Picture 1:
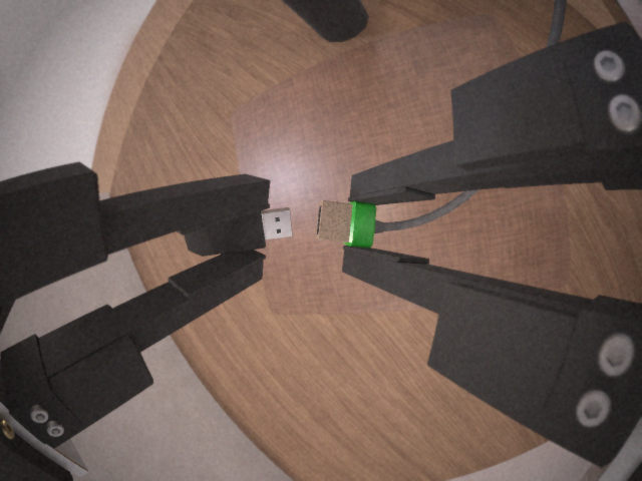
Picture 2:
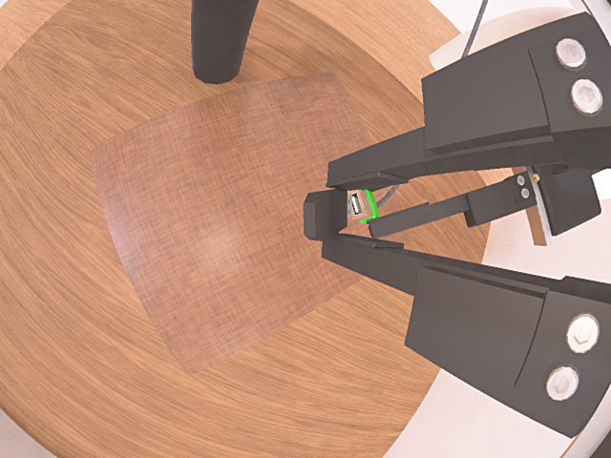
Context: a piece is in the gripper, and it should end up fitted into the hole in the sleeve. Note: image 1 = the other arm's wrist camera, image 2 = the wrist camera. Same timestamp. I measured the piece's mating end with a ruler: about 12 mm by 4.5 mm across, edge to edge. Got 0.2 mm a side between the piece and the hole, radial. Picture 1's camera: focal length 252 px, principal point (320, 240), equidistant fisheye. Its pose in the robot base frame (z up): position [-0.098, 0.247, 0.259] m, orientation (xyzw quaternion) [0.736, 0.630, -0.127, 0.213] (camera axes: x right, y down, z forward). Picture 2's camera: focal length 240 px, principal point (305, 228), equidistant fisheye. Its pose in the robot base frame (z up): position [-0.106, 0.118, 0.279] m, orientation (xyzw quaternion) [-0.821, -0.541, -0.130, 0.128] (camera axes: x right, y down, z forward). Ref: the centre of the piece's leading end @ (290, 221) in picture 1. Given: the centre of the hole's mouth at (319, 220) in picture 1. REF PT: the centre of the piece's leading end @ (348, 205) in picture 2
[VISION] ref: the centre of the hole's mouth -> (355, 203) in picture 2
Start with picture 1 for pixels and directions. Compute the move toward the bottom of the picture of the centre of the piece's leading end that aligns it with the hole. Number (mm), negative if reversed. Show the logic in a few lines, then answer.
Leading end at (290, 221), hole at (319, 220)
Gap along the axis ≈ 12.1 mm
Pushed straight in, it lands at (318, 224)
Its miss has a component of 4.6 px toward the bottom of the picture
Scale that way ≈ 2.3 px/mm
Offset = 4.6 / 2.3 = 2.0 mm
Answer: -2.0
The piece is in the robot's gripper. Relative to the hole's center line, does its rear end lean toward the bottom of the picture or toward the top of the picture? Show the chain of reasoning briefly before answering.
Leading end at (290, 221)
30 mm back along its center line: (221, 230)
If it were straight, that would be at (222, 215)
The difference has a component of 15.6 px toward the bottom of the picture
At about 2.34 px/mm, that's 15.6 / 2.34 = 6.7 mm
Its rear end leans asin(6.7 / 30) = 13° that way, so its leading end points toward the top of the picture
Answer: down
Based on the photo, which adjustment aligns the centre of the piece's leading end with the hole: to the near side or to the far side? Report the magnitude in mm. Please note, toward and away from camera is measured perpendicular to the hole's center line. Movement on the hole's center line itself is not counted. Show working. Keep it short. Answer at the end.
Picture 1: leading end at (290, 221), hole at (319, 220)
Picture 2: leading end at (348, 205), hole at (355, 203)
Let g be the gap along the axis, d the offset away from picture 1's camera, and s the offset downward in picture 1
s ≈ 2.0 mm
In picture 1 it looks 11.9 mm out along the axis: 0.99 g + 0.16 d = 11.9
In picture 2 it looks 3.8 mm out along the axis: 0.38 g + 0.79 d - 0.48 s = 3.8
Solving: g = 12.0 mm, d = 0.3 mm
Answer: 0.3 mm to the near side
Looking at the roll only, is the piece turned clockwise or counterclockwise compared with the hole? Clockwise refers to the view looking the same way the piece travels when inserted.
clockwise
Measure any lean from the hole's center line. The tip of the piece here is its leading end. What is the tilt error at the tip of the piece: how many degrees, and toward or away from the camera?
2° away from the camera
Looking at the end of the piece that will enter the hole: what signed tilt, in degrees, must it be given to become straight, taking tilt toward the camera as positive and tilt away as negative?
2°
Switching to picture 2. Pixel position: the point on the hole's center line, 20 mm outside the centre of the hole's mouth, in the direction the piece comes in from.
(341, 200)
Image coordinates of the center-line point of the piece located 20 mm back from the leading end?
(335, 210)
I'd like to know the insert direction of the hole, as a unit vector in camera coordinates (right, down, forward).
[0.55, 0.01, 0.84]
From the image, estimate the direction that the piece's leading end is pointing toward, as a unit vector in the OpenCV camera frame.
[0.46, -0.20, 0.86]
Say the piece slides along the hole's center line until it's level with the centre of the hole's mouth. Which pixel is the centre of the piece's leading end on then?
(356, 207)
